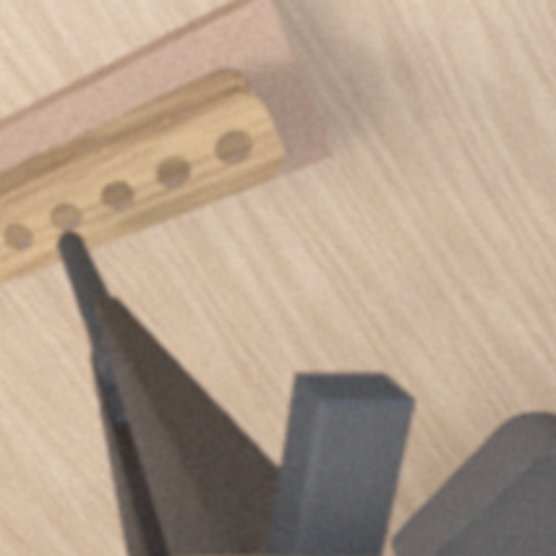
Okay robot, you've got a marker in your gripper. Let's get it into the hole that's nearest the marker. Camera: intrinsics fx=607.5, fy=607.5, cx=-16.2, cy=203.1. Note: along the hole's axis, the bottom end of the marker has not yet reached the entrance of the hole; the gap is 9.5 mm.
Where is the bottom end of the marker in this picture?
(64, 229)
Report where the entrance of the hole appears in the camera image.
(66, 217)
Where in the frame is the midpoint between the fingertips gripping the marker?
(102, 327)
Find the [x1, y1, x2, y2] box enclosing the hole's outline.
[51, 203, 82, 231]
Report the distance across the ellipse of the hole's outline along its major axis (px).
31
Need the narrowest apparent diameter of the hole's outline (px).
27
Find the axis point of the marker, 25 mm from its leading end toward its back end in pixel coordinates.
(71, 246)
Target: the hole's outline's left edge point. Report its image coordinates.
(51, 213)
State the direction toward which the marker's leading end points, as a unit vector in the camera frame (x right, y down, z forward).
[0.00, -0.27, 0.96]
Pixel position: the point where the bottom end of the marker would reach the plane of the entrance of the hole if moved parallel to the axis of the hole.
(66, 220)
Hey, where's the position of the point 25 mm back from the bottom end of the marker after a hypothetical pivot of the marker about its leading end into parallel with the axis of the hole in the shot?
(57, 255)
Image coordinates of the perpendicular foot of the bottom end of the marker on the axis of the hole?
(64, 226)
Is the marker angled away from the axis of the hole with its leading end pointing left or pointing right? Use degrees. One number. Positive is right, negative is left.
-11
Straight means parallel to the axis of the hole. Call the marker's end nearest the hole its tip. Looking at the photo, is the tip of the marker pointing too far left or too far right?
It's pointing too far left.
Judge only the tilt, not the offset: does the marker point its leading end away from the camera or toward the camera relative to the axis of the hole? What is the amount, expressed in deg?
12° away
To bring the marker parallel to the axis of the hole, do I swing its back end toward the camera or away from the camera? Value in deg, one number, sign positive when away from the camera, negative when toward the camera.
12
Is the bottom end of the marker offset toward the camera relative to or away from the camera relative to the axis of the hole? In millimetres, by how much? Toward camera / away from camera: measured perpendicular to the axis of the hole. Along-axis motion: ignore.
1 mm away
